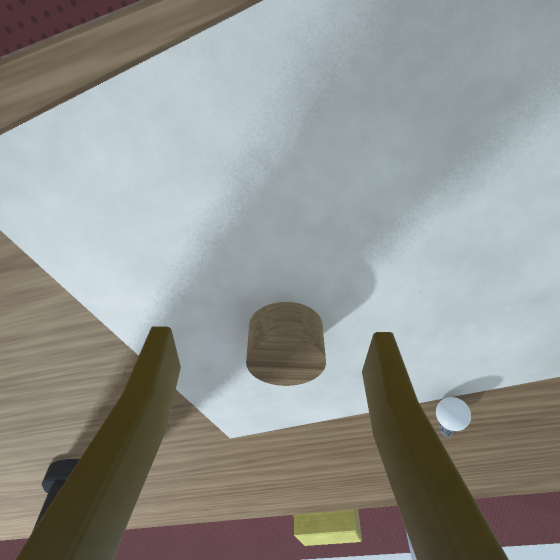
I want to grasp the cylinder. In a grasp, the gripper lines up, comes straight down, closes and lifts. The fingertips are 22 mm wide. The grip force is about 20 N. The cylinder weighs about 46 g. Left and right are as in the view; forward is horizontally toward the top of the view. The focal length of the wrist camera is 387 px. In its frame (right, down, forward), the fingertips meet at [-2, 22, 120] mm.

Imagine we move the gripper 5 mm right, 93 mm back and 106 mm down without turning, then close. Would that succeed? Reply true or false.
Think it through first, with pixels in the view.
Open fingertips: [240, 305] and [328, 307]
Their height above the table: 8 mm
Way in: clear.
The fingers overlap it by 24 mm from their tips.
They meet a corner or a slope.
That's too steep for friction to hold.
Answer: false
